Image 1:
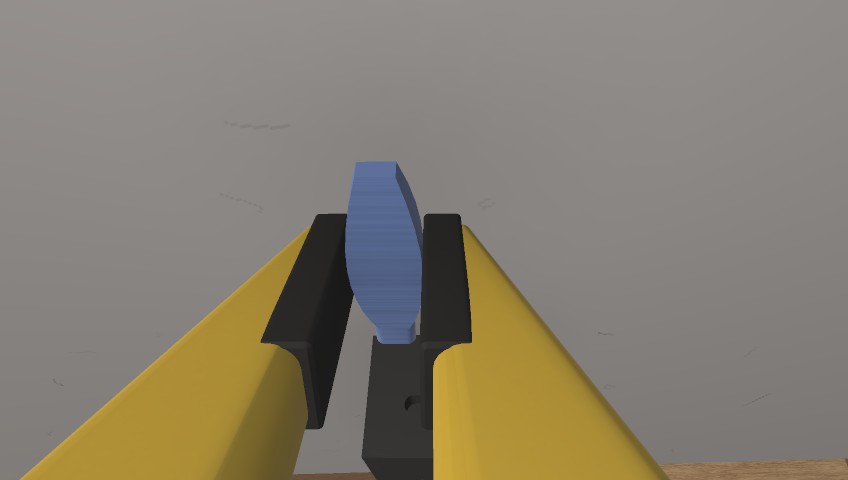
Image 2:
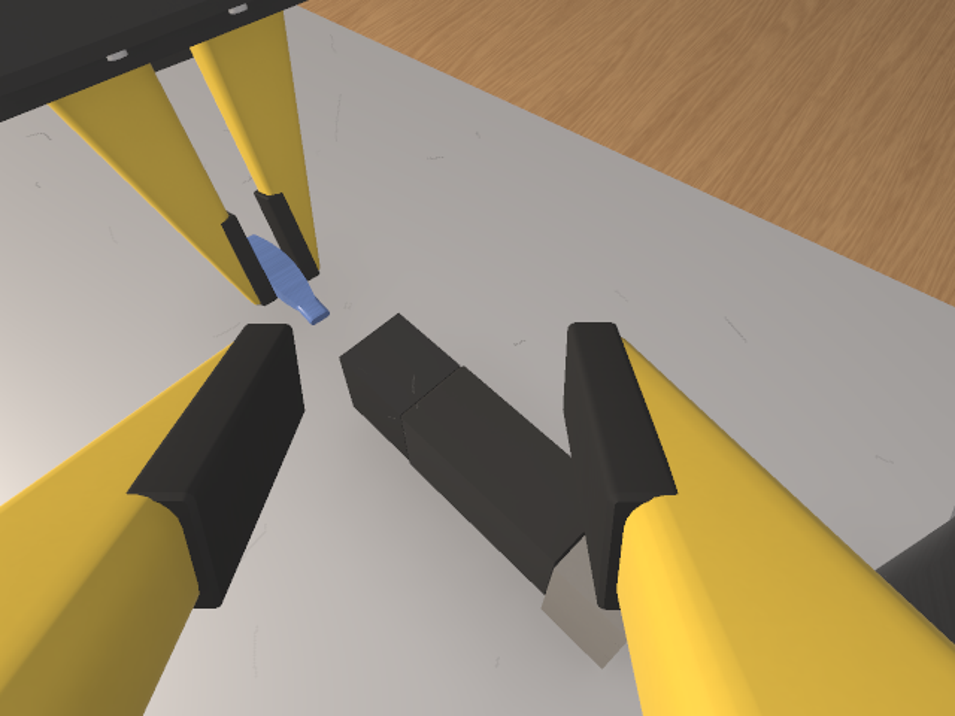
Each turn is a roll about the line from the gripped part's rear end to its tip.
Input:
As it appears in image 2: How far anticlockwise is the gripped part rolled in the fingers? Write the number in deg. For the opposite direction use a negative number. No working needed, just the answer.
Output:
0
